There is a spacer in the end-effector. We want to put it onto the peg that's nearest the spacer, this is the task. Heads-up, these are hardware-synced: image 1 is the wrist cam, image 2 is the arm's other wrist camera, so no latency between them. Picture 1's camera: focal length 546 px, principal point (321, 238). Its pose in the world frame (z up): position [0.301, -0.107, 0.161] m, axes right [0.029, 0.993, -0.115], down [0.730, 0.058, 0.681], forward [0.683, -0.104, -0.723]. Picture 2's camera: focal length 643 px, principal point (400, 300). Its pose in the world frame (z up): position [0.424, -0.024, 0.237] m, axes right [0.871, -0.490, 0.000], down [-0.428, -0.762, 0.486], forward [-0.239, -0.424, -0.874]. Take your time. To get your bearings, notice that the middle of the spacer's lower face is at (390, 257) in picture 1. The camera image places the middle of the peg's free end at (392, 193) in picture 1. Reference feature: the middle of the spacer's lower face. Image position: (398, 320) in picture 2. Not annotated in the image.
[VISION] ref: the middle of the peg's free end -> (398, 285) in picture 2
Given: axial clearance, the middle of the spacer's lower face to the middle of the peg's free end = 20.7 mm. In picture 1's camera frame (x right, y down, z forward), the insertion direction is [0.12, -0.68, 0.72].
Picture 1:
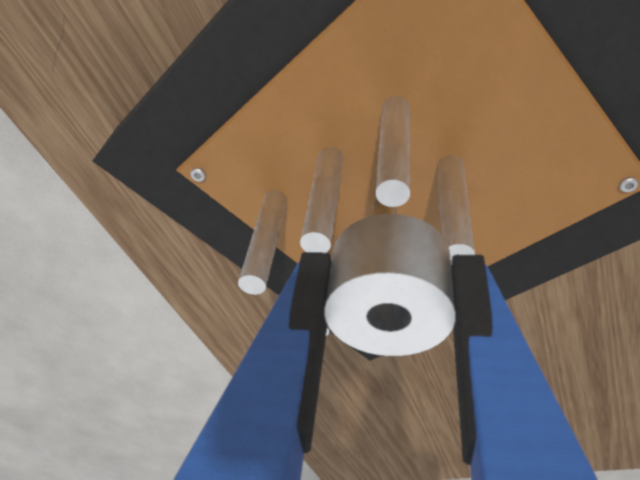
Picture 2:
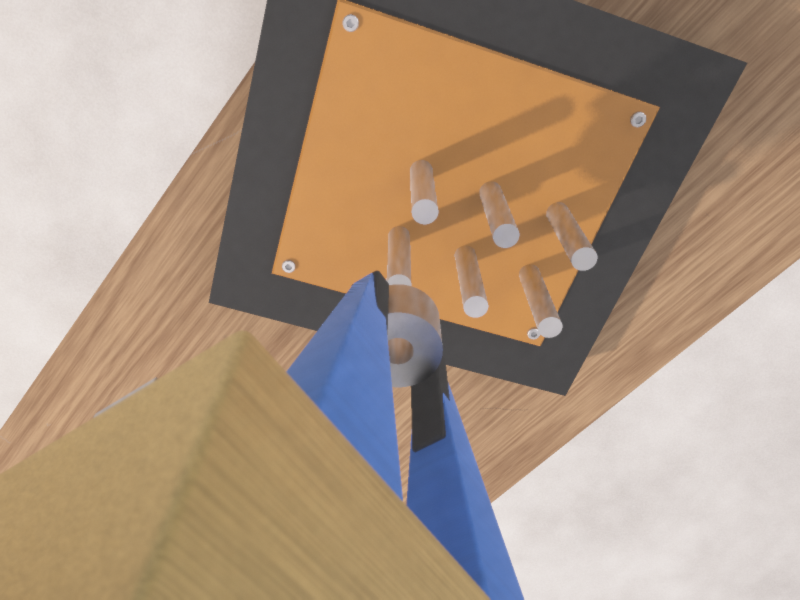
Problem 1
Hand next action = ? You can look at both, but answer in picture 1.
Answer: It's lined up and straight, so guide it straight on.
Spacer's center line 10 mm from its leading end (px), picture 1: (389, 294)
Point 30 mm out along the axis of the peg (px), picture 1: (389, 292)
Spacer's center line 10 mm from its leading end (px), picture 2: (398, 339)
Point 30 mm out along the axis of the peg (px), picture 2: (398, 338)
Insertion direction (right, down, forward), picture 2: [0.00, -0.49, 0.87]
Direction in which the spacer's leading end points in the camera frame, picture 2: [0.00, -0.49, 0.87]
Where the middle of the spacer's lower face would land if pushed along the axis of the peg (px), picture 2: (398, 285)
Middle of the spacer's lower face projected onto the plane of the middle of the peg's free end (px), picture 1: (392, 192)
